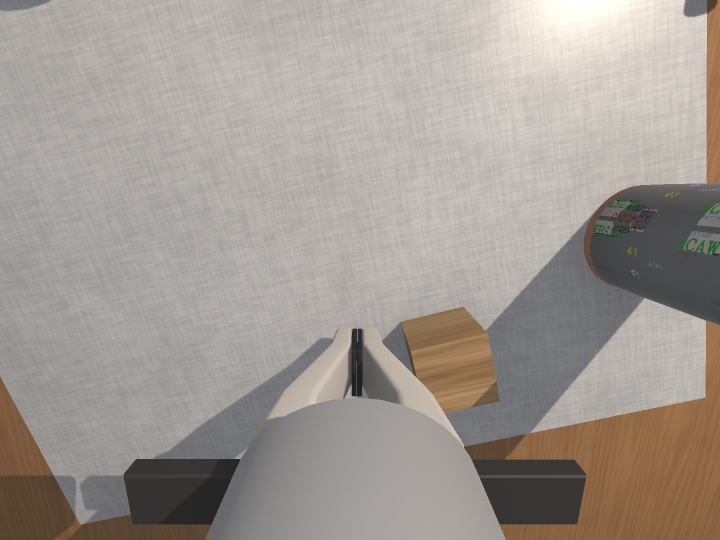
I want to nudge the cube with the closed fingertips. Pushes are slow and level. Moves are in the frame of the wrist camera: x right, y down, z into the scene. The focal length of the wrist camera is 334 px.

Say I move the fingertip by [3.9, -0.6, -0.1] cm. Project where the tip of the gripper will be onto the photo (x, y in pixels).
[434, 336]

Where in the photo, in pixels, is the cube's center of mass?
[446, 358]

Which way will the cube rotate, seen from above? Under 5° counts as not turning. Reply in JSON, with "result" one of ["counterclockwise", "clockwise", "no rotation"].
{"result": "clockwise"}
